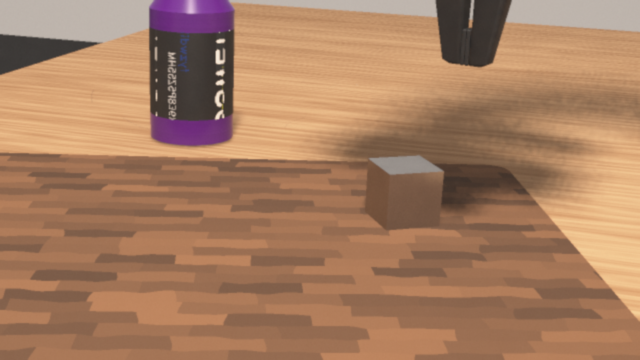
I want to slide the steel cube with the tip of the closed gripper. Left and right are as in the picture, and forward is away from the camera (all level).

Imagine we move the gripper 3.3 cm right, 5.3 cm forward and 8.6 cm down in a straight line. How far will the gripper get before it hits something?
About 10.0 cm
